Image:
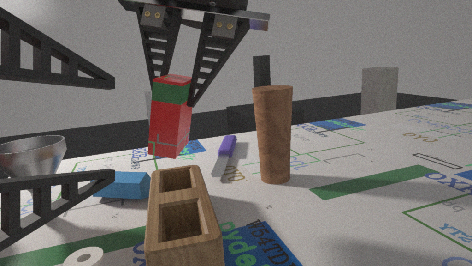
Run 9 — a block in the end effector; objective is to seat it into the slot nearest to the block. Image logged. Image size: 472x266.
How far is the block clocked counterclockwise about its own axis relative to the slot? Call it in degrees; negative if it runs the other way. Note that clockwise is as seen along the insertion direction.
-18
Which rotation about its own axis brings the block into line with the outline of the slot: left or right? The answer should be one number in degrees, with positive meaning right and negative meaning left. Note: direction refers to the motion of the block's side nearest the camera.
+18
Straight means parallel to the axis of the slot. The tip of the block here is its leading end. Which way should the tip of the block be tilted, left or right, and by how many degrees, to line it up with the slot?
Right, 11 degrees
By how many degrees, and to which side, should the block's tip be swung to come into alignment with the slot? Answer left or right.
11 degrees, right
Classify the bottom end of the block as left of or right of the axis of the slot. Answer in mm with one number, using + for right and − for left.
-2.9
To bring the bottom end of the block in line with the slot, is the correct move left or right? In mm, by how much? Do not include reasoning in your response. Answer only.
Right, 2.9 mm
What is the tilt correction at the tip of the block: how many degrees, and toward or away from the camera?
5° toward the camera
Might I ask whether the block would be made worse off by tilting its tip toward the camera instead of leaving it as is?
No
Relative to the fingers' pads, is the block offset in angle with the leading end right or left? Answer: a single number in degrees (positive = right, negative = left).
0
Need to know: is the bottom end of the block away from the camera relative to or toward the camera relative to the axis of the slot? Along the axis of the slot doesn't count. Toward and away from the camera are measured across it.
Toward
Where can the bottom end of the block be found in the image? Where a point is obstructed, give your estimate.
[169, 148]
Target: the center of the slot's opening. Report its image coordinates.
[176, 178]
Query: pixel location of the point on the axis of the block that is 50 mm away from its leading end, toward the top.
[175, 85]
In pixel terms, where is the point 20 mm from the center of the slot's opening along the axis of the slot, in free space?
[174, 156]
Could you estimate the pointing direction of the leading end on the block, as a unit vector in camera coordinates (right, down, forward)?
[-0.15, 0.95, 0.27]
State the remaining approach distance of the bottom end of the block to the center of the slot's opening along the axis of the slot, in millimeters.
30.7 mm
